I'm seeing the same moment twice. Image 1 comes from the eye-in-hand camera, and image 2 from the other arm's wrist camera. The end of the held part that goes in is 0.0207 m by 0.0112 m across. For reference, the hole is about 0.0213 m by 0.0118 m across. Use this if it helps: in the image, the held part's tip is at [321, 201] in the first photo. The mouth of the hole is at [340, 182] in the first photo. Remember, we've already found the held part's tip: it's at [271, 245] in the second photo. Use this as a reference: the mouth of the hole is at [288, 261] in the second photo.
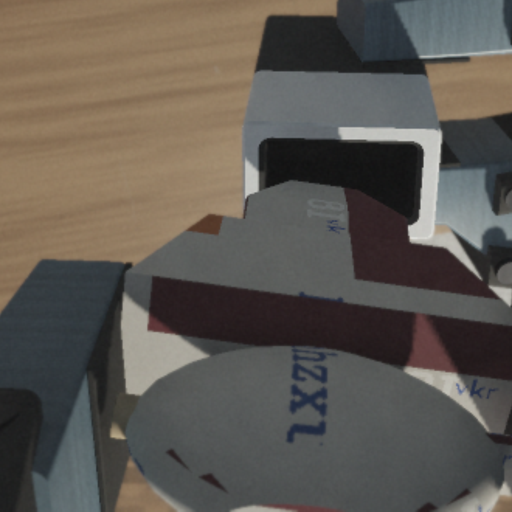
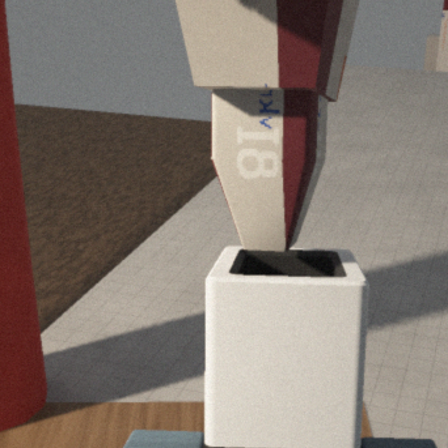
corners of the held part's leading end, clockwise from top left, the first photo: [289, 179], [359, 190], [353, 223], [284, 213]
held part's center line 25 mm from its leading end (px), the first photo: [319, 307]
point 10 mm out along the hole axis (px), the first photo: [340, 218]
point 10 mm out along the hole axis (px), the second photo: [290, 180]
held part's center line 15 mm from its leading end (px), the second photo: [274, 124]
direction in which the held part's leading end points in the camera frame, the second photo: [-0.03, 0.97, 0.23]
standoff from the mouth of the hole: 2 mm
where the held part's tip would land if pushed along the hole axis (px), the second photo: [270, 258]
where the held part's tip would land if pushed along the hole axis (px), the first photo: [321, 196]
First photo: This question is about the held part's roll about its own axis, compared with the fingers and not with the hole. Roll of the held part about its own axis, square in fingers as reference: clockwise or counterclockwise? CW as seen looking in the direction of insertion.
clockwise
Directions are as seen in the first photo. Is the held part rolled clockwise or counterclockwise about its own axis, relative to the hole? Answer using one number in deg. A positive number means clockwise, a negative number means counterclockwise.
+8
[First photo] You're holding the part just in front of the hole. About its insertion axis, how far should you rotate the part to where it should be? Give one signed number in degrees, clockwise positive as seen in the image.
-8°
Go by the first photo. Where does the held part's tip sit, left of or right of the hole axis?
left
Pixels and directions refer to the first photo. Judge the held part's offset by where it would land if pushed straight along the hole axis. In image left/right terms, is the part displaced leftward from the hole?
Yes
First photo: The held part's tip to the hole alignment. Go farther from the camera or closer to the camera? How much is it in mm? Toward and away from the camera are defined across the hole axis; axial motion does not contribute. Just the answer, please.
2 mm closer
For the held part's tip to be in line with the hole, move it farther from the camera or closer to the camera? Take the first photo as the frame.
closer
